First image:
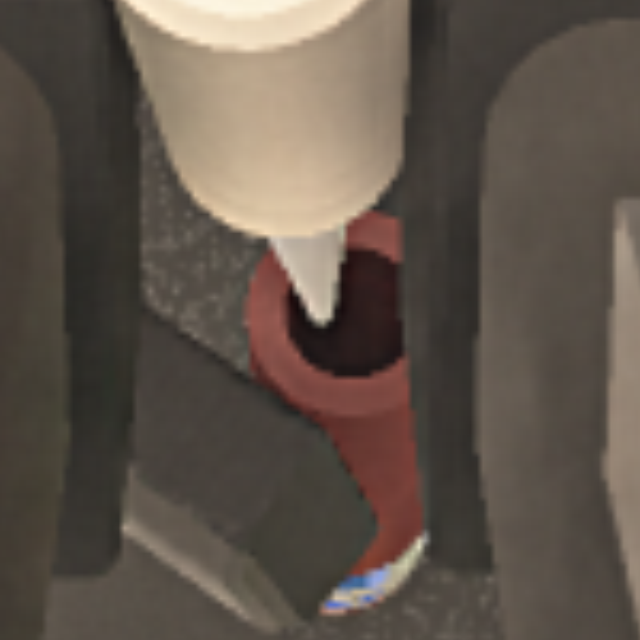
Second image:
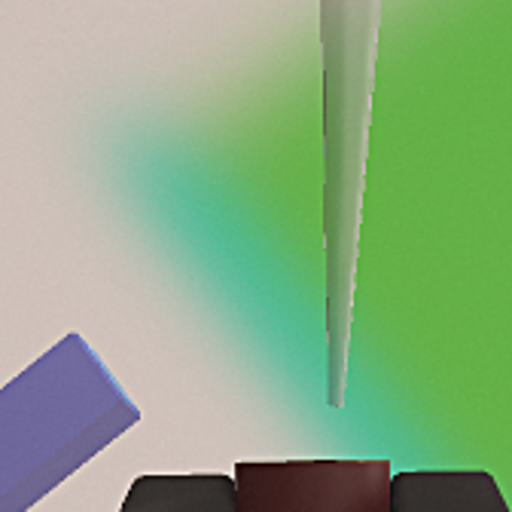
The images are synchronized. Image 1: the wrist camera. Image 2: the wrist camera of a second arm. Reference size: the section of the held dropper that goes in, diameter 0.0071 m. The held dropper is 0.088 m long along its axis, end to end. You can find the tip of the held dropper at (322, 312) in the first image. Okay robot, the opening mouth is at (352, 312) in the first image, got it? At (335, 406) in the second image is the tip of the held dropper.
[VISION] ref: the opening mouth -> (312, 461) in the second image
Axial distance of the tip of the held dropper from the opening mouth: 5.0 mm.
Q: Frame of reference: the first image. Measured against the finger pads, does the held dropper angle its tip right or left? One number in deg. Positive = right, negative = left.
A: 3
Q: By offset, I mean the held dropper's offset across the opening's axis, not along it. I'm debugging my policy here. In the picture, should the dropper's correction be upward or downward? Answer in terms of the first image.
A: Upward
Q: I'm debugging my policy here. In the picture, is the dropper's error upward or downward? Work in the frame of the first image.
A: Downward
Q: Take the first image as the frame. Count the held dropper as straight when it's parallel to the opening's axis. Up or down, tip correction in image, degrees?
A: Down 2°
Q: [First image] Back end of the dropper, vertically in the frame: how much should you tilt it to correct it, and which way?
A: 2°, up
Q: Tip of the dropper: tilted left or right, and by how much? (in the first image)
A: Right by 2°
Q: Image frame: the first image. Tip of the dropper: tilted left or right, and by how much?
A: Right by 2°
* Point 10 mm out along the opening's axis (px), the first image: (355, 279)
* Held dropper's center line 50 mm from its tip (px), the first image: (289, 131)
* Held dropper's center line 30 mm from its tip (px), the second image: (347, 83)
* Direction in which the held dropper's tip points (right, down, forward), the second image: [-0.04, 0.99, 0.10]
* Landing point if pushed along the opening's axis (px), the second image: (336, 461)
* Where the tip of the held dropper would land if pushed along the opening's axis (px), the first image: (321, 328)
